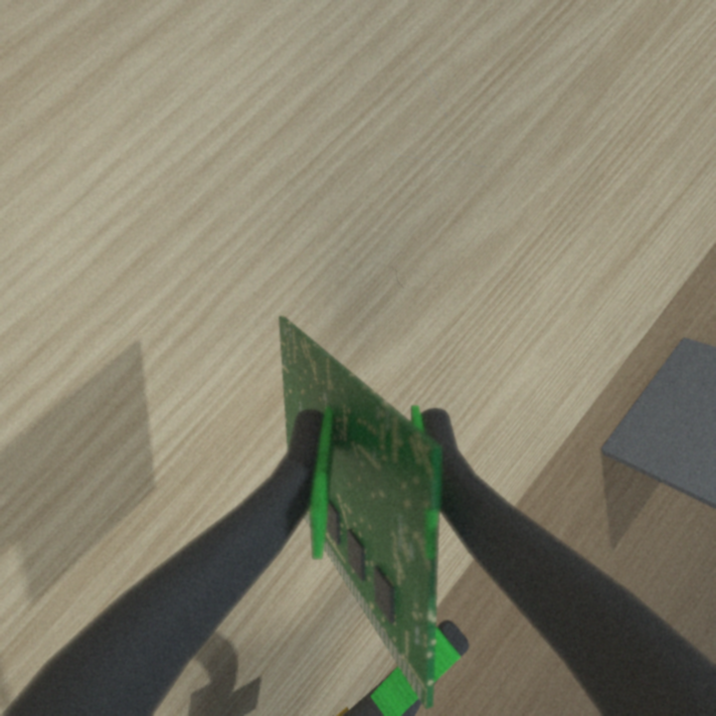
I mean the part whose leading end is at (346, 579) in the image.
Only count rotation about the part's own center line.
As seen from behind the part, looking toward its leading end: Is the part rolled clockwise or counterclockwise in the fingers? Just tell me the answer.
Counterclockwise
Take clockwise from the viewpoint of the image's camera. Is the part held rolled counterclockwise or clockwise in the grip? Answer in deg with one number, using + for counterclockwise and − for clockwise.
25
